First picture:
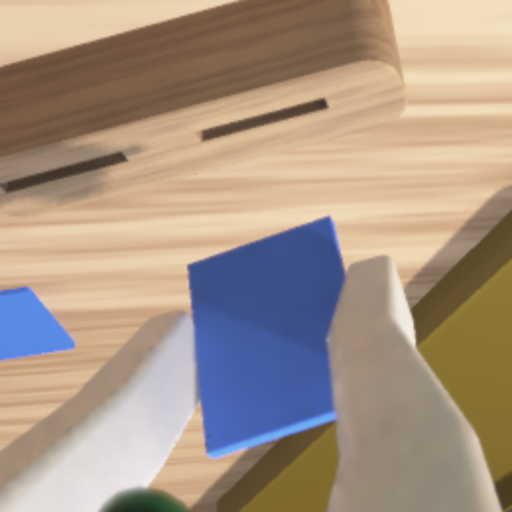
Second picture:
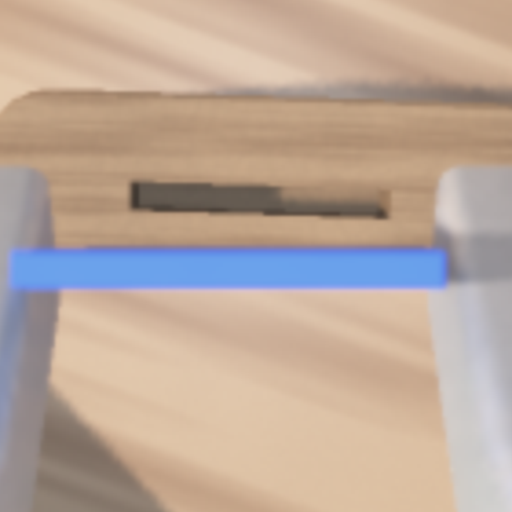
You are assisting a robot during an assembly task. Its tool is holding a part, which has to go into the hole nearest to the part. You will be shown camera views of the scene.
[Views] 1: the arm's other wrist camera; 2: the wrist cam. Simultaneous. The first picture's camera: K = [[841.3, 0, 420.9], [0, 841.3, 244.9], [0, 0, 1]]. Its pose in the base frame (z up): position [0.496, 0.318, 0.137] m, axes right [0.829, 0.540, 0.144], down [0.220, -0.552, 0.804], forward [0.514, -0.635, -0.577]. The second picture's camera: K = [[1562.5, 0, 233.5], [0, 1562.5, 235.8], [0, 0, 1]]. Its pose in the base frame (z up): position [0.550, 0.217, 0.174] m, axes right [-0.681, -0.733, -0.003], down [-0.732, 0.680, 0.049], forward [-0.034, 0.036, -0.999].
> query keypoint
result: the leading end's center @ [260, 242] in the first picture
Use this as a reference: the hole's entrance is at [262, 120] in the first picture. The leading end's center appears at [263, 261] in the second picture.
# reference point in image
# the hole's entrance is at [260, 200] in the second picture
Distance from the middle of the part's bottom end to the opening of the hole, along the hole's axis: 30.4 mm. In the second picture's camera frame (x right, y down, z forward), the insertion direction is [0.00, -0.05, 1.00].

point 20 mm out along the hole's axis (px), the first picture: [266, 205]
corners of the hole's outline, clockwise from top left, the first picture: [194, 132], [324, 97], [329, 108], [201, 141]
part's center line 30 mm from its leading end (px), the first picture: [288, 417]
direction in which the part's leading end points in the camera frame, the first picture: [-0.23, -0.81, 0.54]
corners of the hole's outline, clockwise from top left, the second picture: [130, 181], [391, 189], [390, 218], [129, 210]
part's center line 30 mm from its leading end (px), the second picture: [229, 269]
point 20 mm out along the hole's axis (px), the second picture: [263, 206]
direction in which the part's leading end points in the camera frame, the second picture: [0.08, 0.00, 1.00]
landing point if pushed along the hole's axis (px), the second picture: [258, 240]
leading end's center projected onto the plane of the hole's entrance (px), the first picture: [254, 105]
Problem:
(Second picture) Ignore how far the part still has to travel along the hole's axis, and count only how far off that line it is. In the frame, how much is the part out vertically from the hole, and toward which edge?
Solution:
4 mm, toward the bottom edge
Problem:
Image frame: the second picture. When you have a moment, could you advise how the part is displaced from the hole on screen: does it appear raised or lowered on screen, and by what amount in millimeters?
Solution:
Lowered, 4 mm
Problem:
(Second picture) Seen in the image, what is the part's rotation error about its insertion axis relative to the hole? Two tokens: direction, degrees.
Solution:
anticlockwise 1.9
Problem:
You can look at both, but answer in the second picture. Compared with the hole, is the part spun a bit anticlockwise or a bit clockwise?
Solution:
anticlockwise
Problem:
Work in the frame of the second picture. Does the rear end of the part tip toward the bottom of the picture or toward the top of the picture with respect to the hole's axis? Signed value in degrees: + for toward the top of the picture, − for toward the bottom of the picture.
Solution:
2.9
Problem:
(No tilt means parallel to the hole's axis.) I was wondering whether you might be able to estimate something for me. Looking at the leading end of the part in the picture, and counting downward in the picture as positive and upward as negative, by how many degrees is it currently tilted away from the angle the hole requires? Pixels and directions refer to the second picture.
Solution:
+2.9°
